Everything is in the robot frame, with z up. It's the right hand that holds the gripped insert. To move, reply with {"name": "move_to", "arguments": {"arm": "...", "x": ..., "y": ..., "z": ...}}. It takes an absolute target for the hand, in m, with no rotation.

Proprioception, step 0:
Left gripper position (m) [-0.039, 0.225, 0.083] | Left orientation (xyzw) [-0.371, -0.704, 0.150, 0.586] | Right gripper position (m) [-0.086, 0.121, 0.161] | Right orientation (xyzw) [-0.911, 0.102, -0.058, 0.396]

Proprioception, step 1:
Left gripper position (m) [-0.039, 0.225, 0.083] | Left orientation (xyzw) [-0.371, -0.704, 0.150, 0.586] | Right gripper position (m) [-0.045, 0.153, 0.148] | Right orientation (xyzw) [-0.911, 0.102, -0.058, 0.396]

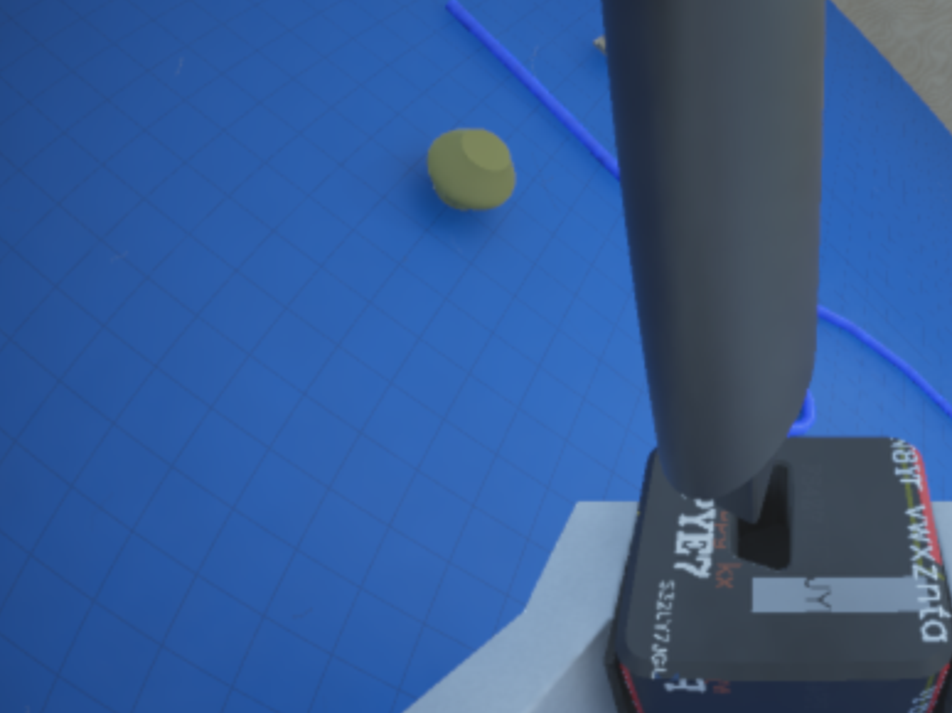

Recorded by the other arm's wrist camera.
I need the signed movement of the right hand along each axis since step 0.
[0.041, 0.032, -0.013]
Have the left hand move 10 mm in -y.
{"name": "move_to", "arguments": {"arm": "left", "x": -0.039, "y": 0.215, "z": 0.083}}
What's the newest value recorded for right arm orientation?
[-0.911, 0.102, -0.058, 0.396]
